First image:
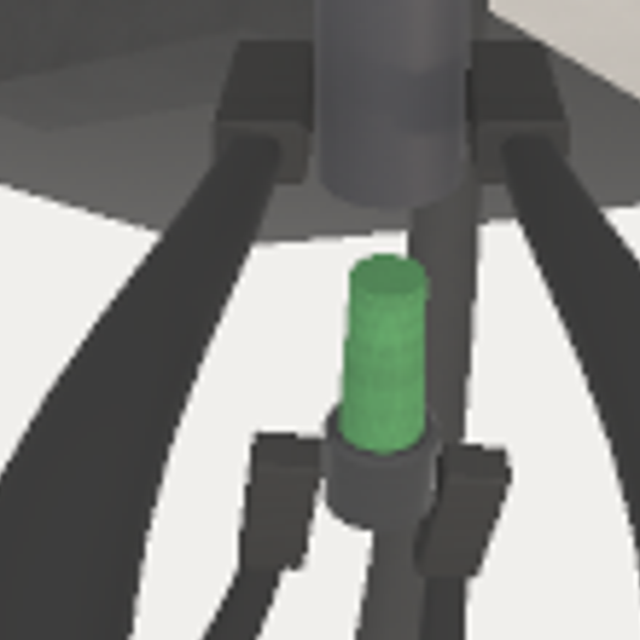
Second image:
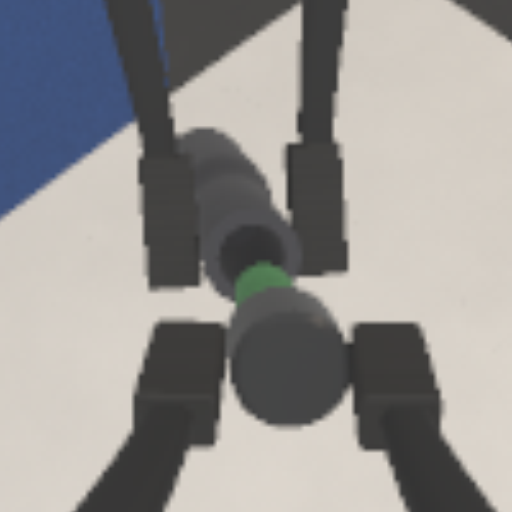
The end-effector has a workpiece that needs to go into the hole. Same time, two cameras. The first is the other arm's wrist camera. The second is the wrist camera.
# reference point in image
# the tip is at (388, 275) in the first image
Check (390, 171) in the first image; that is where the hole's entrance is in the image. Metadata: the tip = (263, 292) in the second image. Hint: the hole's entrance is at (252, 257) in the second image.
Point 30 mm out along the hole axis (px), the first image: (388, 359)
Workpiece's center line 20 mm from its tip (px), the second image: (275, 326)
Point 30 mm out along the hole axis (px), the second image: (273, 296)
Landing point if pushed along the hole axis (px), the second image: (252, 270)
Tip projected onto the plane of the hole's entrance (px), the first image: (388, 161)
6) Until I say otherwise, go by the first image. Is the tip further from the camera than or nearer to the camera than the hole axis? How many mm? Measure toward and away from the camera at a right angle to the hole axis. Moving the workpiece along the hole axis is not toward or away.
2 mm further
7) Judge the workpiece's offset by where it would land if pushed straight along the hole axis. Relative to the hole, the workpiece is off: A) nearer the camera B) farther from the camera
B
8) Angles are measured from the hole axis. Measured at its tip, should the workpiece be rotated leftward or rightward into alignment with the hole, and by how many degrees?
Leftward, 2°
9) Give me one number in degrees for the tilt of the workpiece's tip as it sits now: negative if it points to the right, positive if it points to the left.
-2°
